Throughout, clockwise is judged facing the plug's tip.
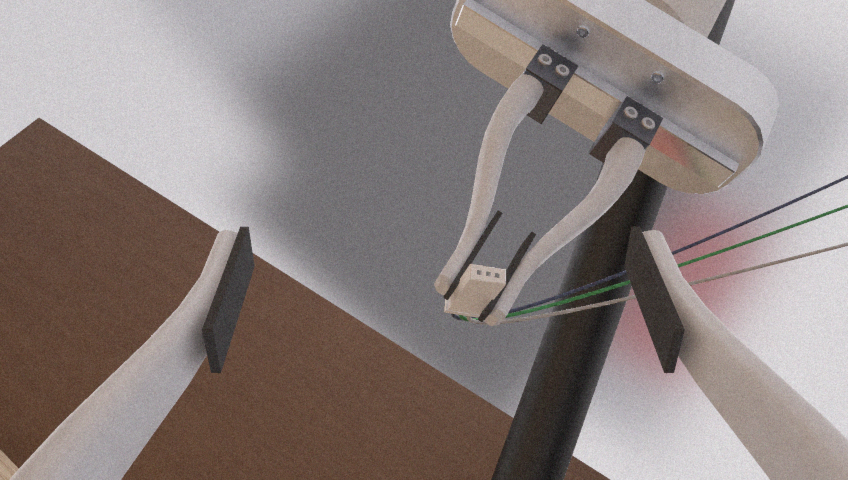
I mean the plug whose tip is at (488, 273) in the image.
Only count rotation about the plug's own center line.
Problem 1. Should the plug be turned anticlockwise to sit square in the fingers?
No
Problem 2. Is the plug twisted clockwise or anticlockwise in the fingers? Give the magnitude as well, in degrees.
Anticlockwise, 26.0 degrees
